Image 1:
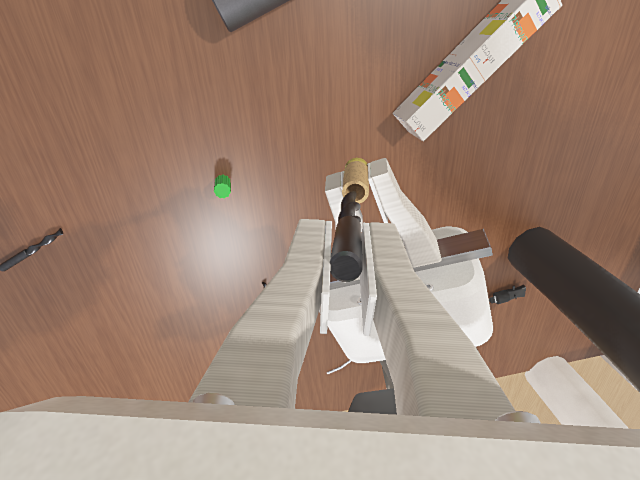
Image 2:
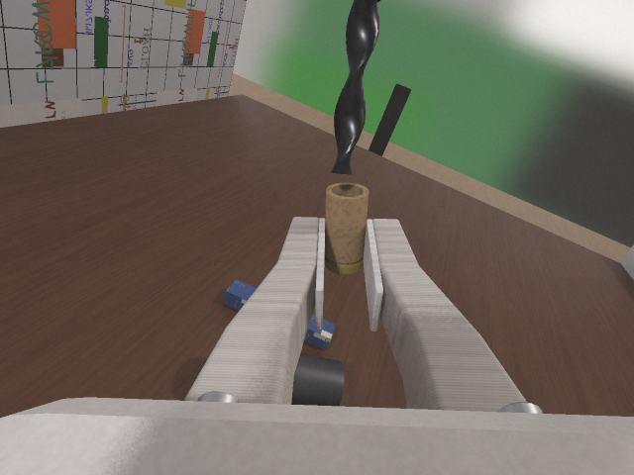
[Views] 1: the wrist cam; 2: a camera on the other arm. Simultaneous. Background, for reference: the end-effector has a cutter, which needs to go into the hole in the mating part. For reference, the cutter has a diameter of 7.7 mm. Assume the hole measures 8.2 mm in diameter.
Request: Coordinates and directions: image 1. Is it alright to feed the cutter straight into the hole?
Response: No. Swing the cutter's rear end 18° further from the camera, pivoting on its leading end. Shift the cutter 1.5 mm to the right and 0.8 mm nearer to the camera. Then slide it straight in.
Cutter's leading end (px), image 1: (351, 199)
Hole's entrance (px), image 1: (355, 192)
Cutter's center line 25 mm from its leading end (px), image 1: (349, 215)
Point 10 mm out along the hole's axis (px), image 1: (354, 204)
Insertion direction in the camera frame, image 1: [0.11, -0.59, 0.80]
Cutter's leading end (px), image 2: (341, 173)
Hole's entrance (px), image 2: (347, 190)
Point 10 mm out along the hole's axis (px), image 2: (349, 152)
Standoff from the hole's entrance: 4.7 mm
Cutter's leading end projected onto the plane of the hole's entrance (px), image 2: (340, 190)
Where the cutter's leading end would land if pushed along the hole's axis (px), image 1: (351, 194)
